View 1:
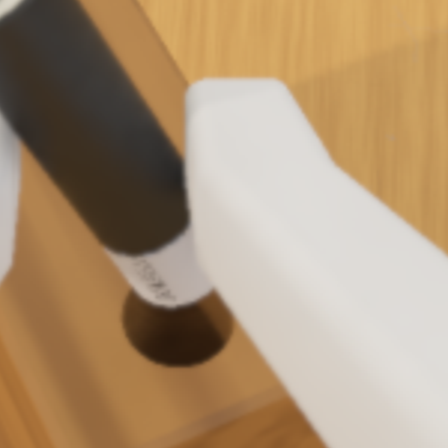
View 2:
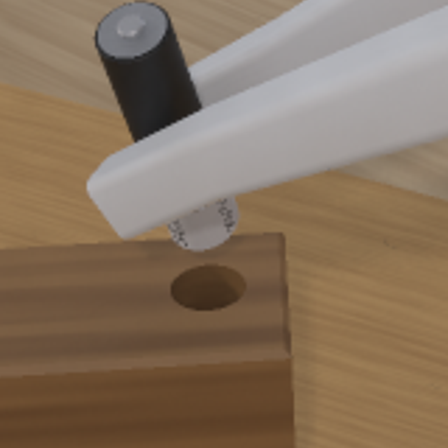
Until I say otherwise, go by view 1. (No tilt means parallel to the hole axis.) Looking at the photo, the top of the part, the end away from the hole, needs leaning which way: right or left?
right
